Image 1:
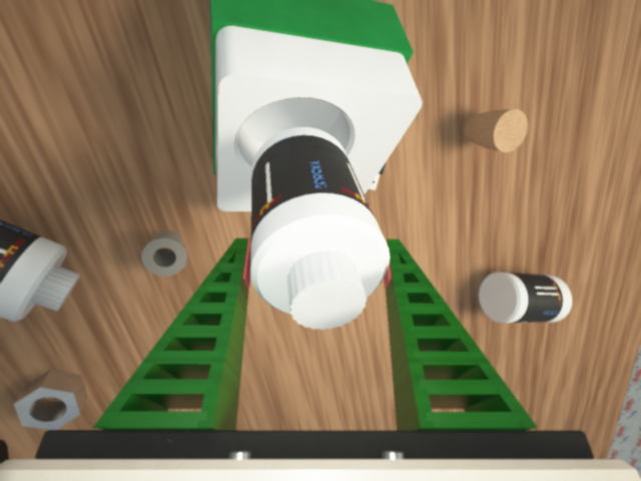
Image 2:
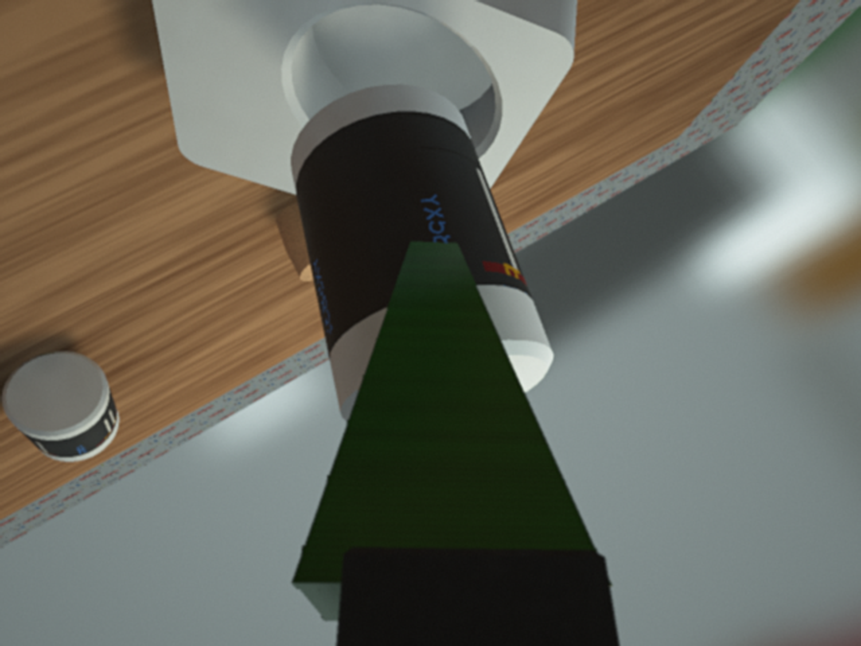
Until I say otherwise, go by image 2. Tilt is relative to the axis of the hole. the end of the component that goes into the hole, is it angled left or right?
left

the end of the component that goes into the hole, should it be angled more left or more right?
right

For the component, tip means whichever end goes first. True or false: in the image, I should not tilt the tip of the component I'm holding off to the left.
True
